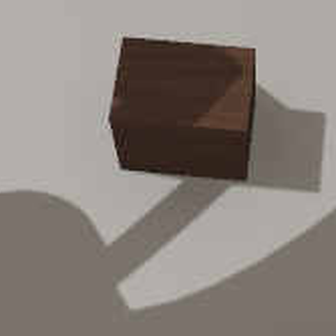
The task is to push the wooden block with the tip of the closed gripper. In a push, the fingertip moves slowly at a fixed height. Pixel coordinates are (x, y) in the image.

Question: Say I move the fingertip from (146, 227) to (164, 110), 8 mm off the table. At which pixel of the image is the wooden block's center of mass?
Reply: (186, 110)

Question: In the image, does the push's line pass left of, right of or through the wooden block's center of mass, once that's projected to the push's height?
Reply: Left of it

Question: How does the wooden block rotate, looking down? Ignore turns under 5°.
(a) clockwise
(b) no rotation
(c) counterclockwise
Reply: a
